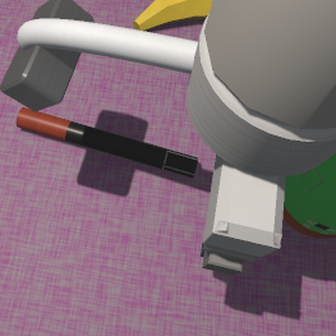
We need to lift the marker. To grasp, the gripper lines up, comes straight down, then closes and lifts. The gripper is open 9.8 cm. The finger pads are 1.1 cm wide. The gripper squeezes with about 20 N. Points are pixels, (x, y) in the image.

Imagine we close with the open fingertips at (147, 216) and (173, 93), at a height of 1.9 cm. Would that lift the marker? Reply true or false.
false
